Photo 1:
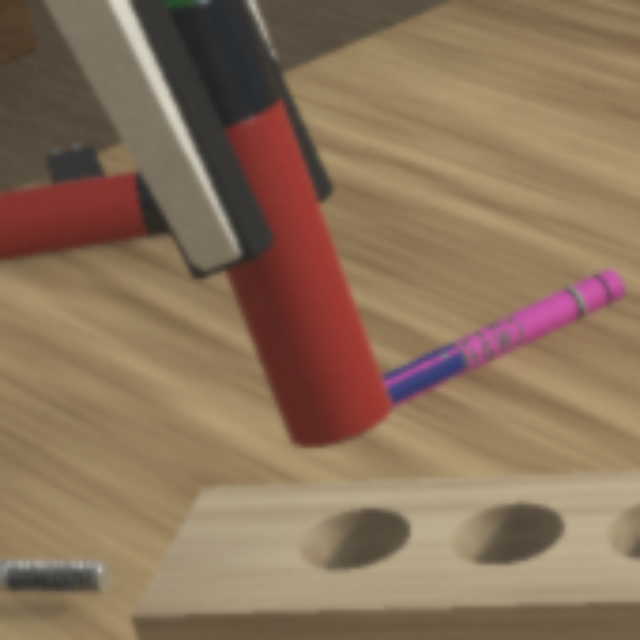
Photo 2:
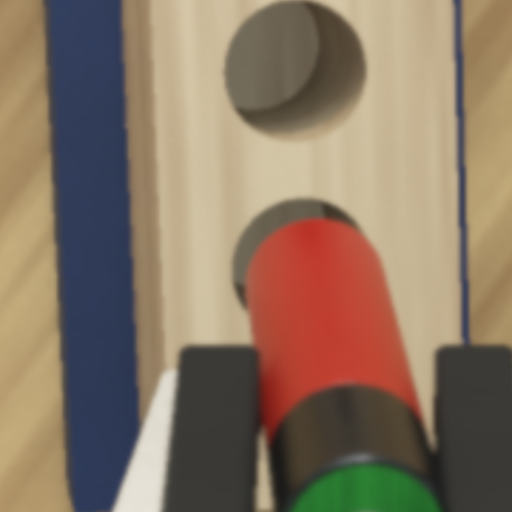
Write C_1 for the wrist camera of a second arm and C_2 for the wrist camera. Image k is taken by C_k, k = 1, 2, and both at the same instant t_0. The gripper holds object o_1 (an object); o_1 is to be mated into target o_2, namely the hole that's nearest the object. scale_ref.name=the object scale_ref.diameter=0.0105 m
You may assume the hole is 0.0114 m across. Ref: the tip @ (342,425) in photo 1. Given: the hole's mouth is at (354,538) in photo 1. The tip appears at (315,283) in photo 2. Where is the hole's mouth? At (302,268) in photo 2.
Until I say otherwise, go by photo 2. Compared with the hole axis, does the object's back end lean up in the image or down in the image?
Down

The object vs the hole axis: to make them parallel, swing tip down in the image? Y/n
Yes

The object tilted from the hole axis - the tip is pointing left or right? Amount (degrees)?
5° right

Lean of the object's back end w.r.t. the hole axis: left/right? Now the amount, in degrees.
5° left

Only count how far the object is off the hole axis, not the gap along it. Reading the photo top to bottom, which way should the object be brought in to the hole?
Toward the bottom
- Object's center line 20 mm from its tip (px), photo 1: (271,237)
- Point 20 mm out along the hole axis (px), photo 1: (313,363)
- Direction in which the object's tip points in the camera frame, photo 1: [0.27, 0.87, 0.40]
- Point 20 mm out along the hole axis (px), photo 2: (345,315)
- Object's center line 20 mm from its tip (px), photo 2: (335,385)
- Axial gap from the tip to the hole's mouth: 12 mm
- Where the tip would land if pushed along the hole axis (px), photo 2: (290,256)
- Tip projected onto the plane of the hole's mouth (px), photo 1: (366,533)

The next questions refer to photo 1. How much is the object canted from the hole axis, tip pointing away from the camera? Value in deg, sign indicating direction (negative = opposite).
-9

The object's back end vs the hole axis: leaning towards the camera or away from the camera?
Away
